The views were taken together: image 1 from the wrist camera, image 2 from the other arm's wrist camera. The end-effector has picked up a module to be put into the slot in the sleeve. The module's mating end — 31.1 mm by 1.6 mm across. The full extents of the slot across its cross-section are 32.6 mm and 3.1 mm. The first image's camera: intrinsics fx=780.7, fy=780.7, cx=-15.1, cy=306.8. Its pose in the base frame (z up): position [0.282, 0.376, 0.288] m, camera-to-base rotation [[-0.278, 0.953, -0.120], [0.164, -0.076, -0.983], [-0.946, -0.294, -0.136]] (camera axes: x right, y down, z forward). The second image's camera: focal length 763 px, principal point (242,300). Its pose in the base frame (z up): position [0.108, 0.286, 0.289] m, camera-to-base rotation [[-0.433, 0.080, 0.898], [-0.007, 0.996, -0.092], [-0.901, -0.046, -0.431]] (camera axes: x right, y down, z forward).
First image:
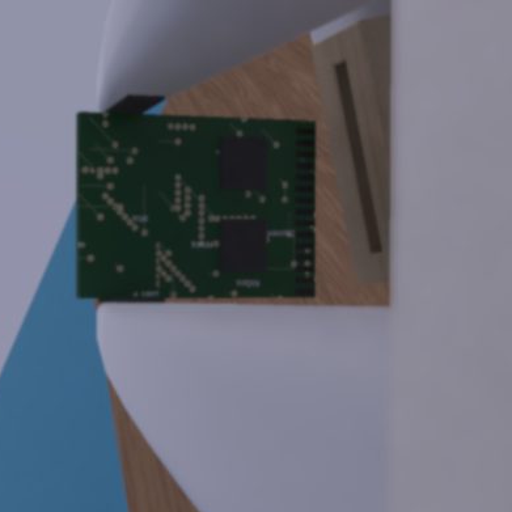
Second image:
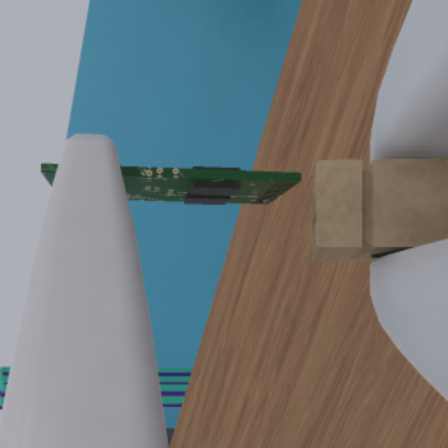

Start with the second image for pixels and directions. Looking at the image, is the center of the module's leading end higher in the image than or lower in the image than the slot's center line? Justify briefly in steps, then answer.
Leading end at (283,190), slot at (313,218)
Gap along the axis ≈ 5.6 mm
Pushed straight in, it lands at (313,189)
Its miss has a component of 28.7 px toward the top of the picture
Scale that way ≈ 5.43 px/mm
Offset = 28.7 / 5.43 = 5.3 mm
Final answer: higher

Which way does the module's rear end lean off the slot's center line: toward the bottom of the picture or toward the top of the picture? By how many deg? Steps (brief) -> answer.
Leading end at (283,190)
30 mm back along its center line: (124,184)
If it were straight, that would be at (128,191)
The difference has a component of 6.2 px toward the top of the picture
At about 5.34 px/mm, that's 6.2 / 5.34 = 1.2 mm
Its rear end leans asin(1.2 / 30) = 2° that way, so its leading end points toward the bottom of the picture
Final answer: 2° up

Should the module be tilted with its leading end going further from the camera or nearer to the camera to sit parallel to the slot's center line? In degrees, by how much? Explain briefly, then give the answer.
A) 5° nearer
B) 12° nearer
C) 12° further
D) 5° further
If it were straight, the module would be seen about 91° from end-on
It's seen about 79° from end-on
Its rear end leans 91 - 79 = 12° nearer to the camera, so its leading end points further from the camera
Final answer: B

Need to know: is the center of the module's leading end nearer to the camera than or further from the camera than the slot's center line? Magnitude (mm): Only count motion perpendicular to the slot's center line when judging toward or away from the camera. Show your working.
The second image: leading end at (283,190), slot at (313,218)
The first image: leading end at (313,209), slot at (356,159)
Let g be the gap along the axis, d the offset away from the second image's camera, and s the offset downward in the second image
s ≈ -5.3 mm
In the second image it looks 5.7 mm out along the axis: 1.0 g + 0.02 d = 5.7
In the first image it looks 7.1 mm across the axis (down is positive): 1.0 d + 0.09 s = 7.1
Solving: g = 5.5 mm, d = 7.6 mm
Final answer: 7.6 mm further
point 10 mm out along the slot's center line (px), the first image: (304,170)
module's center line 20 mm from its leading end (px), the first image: (207,208)
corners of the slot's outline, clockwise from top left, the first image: (332,66), (344,61), (381,253), (368,254)
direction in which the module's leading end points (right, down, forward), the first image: [0.98, -0.01, 0.17]
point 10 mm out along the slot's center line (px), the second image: (258,219)
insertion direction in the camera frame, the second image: [1.00, 0.00, -0.08]
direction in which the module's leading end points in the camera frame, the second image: [0.99, 0.01, 0.14]
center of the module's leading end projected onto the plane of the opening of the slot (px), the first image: (341,203)

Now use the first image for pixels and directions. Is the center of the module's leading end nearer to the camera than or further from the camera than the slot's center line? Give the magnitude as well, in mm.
6.2 mm further

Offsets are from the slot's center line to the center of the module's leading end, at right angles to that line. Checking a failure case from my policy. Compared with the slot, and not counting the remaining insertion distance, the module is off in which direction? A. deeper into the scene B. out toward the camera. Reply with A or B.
A
